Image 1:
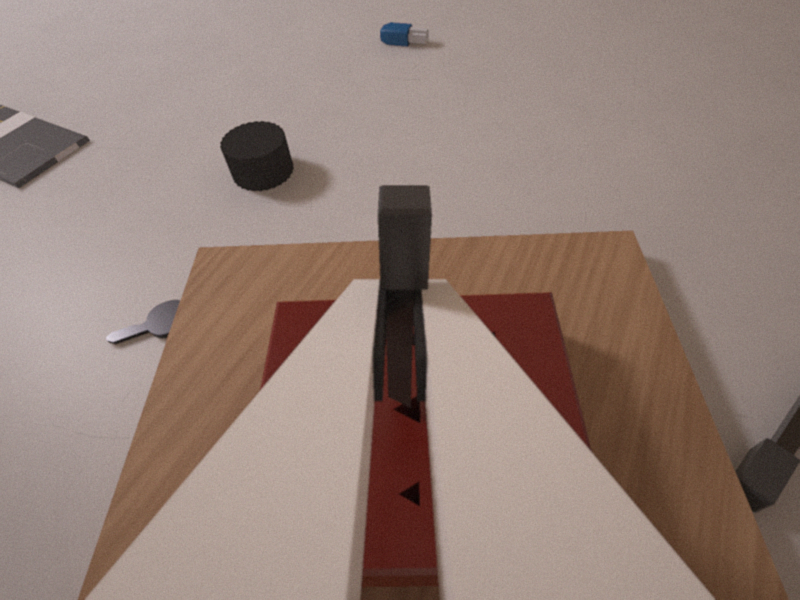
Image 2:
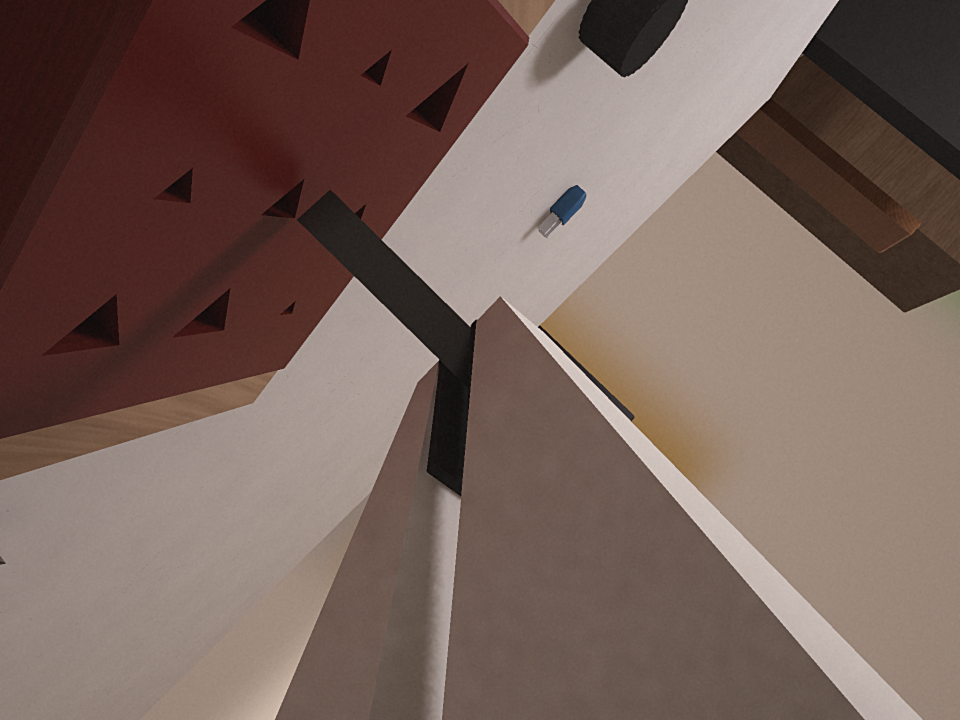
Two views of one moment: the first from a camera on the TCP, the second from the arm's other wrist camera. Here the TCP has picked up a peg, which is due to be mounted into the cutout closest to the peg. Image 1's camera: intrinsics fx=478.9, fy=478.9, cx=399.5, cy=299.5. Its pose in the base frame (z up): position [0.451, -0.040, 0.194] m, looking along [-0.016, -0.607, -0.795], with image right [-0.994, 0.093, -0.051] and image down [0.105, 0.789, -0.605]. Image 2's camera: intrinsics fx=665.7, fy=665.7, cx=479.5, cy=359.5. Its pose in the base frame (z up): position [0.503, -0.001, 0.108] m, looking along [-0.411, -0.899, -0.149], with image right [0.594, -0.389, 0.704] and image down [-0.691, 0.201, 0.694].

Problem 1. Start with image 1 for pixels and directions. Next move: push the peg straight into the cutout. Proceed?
Not yet. Swing the peg's back end 4° left and 8° closer to the camera, pivoting on its tip. Move the peg 2.3 mm right and 2.7 mm closer to the camera. Then guide it straight in.

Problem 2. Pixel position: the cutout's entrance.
(410, 408)

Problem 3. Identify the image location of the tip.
(403, 396)

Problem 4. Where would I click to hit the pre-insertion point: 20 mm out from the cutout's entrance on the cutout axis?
(408, 381)

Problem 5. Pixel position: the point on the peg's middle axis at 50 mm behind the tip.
(403, 288)

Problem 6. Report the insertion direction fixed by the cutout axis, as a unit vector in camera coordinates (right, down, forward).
[0.05, 0.60, 0.79]

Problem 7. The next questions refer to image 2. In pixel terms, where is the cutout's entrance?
(286, 204)

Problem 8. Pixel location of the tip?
(314, 209)

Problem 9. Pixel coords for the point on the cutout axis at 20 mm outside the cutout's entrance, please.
(356, 273)

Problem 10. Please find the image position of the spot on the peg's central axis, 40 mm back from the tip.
(459, 351)

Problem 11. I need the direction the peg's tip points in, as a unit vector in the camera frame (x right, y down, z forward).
[-0.71, -0.70, -0.01]

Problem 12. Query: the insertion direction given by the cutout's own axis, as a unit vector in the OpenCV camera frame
[-0.70, -0.69, 0.15]

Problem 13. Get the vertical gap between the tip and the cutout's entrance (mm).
4.0 mm

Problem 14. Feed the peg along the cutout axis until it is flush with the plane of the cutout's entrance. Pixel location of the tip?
(301, 195)

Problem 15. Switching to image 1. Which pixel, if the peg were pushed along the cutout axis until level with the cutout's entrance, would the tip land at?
(403, 402)
